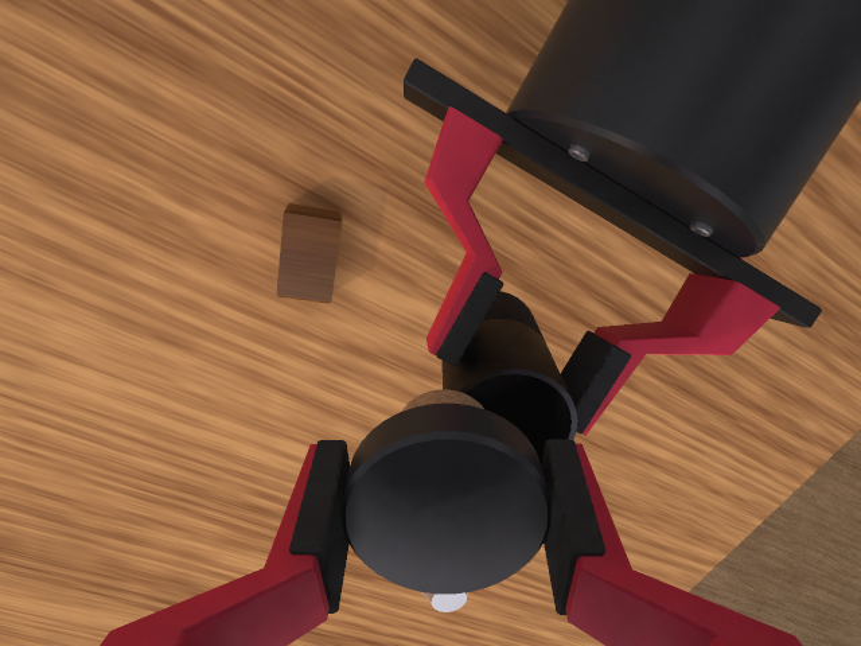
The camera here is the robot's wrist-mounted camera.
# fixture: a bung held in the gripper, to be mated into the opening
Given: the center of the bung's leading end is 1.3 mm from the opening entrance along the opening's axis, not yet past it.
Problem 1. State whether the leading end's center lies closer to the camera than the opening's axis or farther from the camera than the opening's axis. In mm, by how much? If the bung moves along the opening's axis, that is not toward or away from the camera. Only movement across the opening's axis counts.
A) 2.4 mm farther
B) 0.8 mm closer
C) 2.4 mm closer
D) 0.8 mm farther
C
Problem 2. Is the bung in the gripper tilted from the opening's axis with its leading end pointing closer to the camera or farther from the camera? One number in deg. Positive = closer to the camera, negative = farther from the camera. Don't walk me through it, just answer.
0.0
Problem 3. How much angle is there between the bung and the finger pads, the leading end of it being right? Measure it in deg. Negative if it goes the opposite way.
-1.0
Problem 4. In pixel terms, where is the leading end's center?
(443, 430)
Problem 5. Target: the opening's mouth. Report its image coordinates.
(510, 427)
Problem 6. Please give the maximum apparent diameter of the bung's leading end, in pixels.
94 px
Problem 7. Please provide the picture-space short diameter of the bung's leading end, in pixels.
78 px
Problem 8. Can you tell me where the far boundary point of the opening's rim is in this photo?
(515, 475)
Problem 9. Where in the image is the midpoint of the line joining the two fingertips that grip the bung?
(445, 472)
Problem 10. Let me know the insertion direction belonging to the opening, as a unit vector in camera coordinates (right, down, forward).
[0.00, -0.40, 0.92]
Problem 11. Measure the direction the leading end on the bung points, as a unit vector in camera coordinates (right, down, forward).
[0.00, -0.40, 0.92]
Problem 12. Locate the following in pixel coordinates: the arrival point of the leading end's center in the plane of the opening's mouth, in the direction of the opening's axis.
(443, 427)
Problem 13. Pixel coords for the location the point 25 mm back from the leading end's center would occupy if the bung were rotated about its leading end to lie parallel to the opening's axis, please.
(445, 507)
